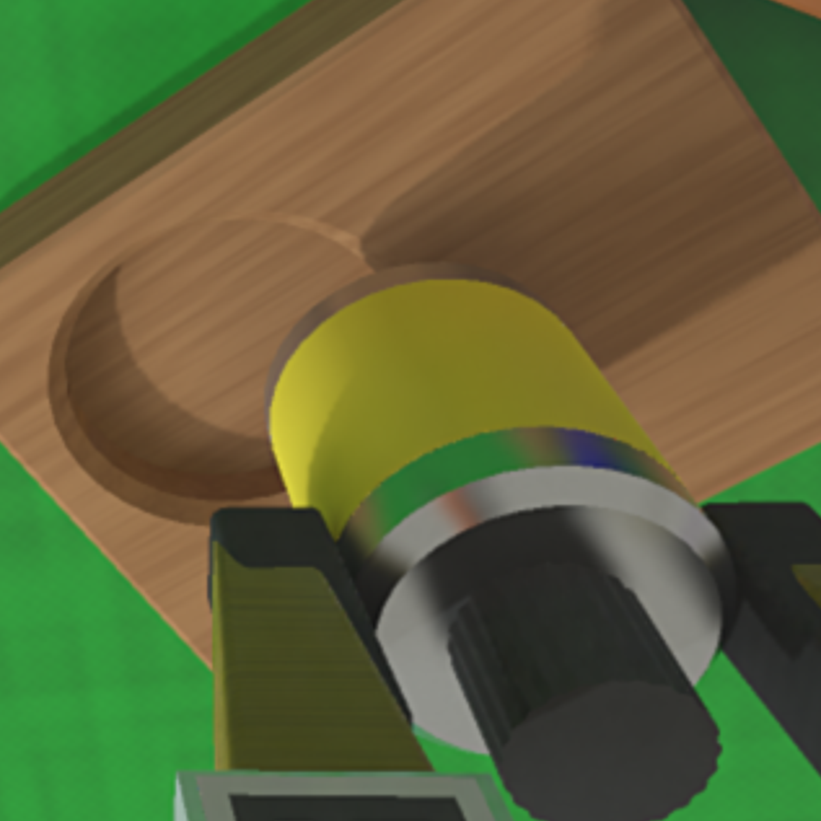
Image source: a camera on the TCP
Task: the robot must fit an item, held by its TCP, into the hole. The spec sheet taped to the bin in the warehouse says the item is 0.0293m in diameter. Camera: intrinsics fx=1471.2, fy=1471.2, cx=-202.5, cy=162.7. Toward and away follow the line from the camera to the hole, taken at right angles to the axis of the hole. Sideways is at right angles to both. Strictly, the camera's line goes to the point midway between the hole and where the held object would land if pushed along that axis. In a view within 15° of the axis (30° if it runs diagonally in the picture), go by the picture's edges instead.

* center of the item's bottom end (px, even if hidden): x=411, y=382
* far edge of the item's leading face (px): x=450, y=477
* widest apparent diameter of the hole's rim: 346 px
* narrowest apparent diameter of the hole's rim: 280 px
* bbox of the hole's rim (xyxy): [66, 228, 410, 512]
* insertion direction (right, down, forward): [0.08, -0.42, 0.90]
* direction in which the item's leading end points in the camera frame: [0.08, -0.42, 0.90]
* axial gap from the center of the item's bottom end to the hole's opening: 5.4 mm
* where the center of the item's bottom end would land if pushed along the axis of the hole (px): x=396, y=352

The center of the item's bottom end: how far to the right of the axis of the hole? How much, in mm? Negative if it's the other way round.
15.7
